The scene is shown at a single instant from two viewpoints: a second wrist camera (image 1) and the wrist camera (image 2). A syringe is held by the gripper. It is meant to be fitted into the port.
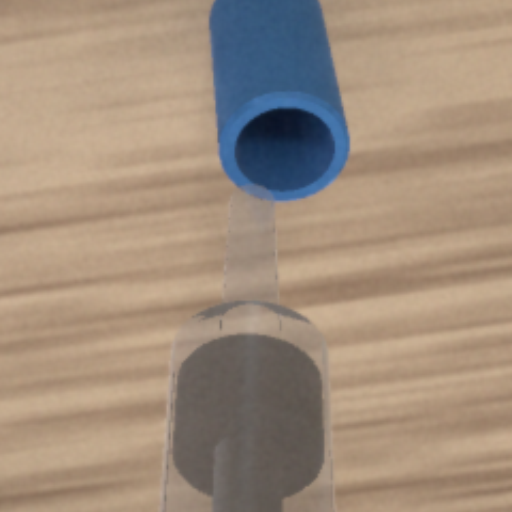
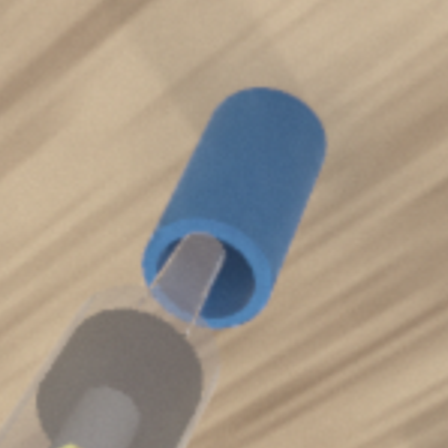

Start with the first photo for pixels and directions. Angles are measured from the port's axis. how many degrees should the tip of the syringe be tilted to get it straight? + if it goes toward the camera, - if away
-5°
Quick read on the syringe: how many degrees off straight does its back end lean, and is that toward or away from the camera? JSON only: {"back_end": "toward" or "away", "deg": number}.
{"back_end": "away", "deg": 5}
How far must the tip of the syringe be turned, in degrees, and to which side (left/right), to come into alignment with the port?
5 degrees, left
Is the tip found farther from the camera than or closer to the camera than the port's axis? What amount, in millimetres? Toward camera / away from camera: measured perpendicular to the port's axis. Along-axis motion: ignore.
Farther, 2.8 mm
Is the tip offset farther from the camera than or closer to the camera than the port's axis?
Farther
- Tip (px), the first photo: [252, 201]
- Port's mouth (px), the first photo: [284, 150]
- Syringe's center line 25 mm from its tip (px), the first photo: [248, 451]
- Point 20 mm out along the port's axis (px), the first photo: [308, 310]
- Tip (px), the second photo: [201, 251]
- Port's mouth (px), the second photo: [205, 277]
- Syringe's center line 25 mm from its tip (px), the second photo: [108, 413]
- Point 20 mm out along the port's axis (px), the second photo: [136, 429]
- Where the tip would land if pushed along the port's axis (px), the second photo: [209, 234]
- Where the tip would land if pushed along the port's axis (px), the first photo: [250, 183]
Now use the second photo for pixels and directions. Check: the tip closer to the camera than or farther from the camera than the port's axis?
Closer
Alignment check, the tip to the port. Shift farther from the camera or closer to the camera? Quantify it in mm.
Farther, 4.1 mm
